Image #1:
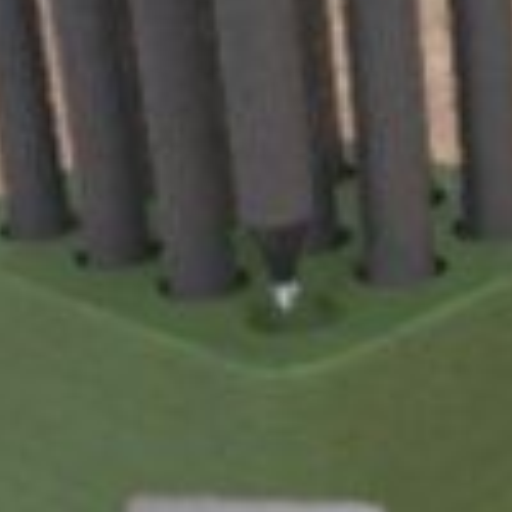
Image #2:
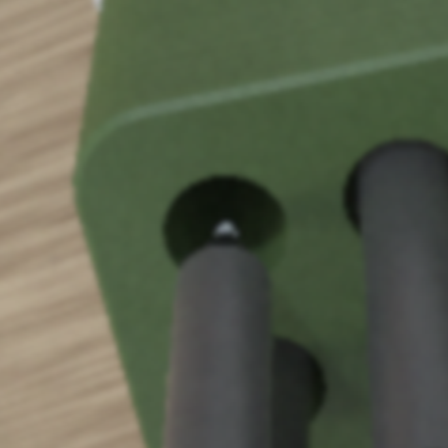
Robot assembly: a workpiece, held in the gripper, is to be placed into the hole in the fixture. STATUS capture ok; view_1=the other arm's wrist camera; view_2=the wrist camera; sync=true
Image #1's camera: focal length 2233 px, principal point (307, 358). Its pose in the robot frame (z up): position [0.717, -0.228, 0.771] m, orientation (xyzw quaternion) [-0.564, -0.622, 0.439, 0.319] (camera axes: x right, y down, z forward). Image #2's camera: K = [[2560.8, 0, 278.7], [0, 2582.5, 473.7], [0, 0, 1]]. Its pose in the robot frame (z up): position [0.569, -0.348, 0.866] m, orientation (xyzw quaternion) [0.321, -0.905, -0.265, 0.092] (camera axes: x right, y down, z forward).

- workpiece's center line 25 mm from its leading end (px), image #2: (219, 390)
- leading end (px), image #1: (286, 306)
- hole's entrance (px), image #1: (296, 315)
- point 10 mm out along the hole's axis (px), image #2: (223, 292)
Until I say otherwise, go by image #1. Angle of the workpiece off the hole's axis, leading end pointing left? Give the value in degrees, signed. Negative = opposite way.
0
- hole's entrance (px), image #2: (225, 232)
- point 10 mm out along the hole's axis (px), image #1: (286, 223)
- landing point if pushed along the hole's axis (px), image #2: (226, 221)
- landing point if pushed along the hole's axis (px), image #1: (287, 317)
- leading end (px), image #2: (226, 228)
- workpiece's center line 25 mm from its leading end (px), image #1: (261, 68)
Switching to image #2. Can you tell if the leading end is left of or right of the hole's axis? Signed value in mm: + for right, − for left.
+0.1
